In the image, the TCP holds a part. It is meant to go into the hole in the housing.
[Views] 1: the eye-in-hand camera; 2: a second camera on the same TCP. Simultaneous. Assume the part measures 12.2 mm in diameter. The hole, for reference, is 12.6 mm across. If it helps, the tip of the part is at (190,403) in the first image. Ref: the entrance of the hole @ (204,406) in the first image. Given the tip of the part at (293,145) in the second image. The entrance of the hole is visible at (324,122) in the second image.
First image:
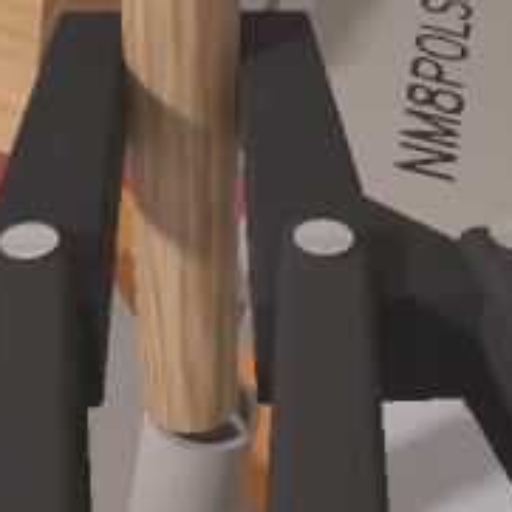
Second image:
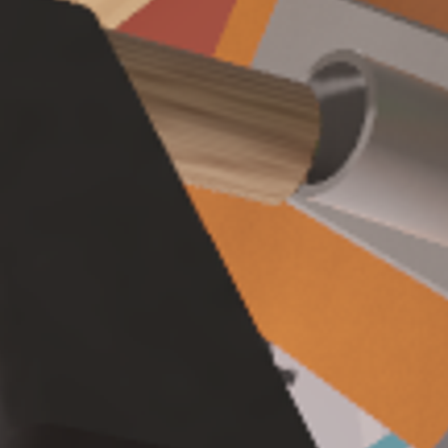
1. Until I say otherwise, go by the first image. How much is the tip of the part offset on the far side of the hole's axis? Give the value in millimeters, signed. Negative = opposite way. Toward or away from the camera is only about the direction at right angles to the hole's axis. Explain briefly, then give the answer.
The first image: tip at (190,403), hole at (204,406)
The second image: tip at (293,145), hole at (324,122)
Let g be the gap along the axis, d the offset away from the first image's camera, and s the offset to the right in the first image
s ≈ -1.8 mm
In the first image it looks 0.1 mm out along the axis: 0.66 g + 0.75 d + 0.01 s = 0.1
In the second image it looks 3.1 mm across the axis (down is positive): -0.62 d - 0.78 s = 3.1
Solving: g = 3.3 mm, d = -2.7 mm
So: -2.7
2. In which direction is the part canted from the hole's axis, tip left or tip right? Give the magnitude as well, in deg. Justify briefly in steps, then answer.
Tip at (190,403)
50 mm back along its center line: (181,48)
If it were straight, that would be at (255,75)
The difference has a component of 78.6 px left
At about 9.78 px/mm, that's 78.6 / 9.78 = 8.0 mm
Its tail end leans asin(8.0 / 50) = 9° that way, so its tip points right
So: 9° right
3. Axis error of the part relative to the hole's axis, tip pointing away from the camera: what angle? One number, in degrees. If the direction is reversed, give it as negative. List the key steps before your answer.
If it were straight, the part would be seen about 41° from end-on
It's seen about 46° from end-on
Its tail end leans 46 - 41 = 5° away from the camera, so its tip points toward the camera
So: -5
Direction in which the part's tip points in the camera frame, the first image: [-0.01, 0.86, 0.52]
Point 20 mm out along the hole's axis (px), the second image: (158,60)
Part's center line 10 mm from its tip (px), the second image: (200,120)
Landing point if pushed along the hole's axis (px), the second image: (319,154)
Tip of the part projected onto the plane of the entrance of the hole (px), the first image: (187,419)
